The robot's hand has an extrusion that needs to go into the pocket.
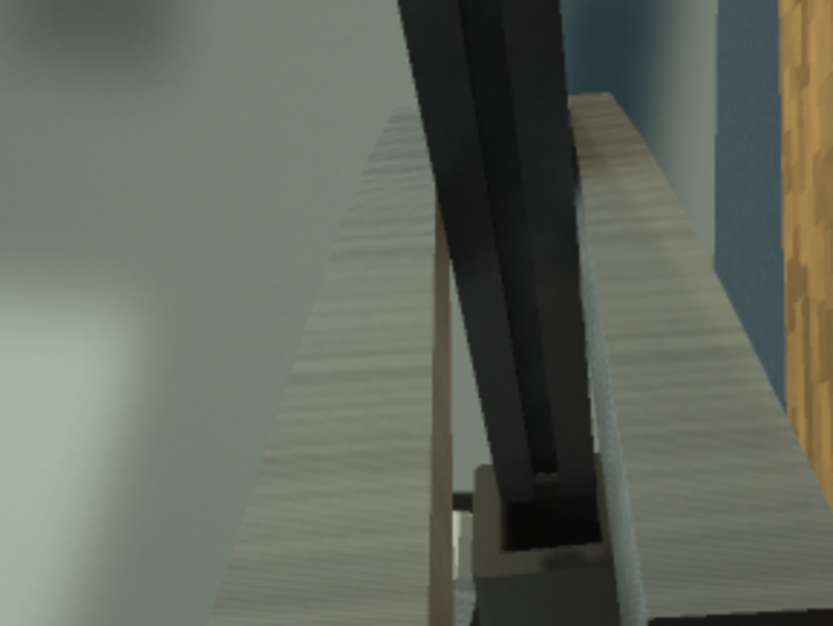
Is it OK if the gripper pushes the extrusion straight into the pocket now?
Not yet. Tilt the extrusion's rear end 21° further from the camera, pivoting on its tip. Then guide it straight in.
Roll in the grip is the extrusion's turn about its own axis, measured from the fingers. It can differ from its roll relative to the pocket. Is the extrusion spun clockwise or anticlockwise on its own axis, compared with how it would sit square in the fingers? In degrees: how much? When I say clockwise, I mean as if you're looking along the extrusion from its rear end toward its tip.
Anticlockwise, 1°
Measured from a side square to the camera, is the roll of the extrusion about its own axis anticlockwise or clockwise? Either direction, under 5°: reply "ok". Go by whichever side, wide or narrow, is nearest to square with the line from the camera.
ok
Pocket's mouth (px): [551, 509]
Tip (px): [544, 455]
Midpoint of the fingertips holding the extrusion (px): [505, 145]
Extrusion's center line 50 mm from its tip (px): [514, 238]
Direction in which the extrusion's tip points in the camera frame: [0.12, 0.77, 0.63]
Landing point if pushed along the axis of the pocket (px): [551, 509]
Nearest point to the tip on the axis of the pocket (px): [544, 455]
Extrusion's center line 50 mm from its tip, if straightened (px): [506, 165]
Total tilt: 21°
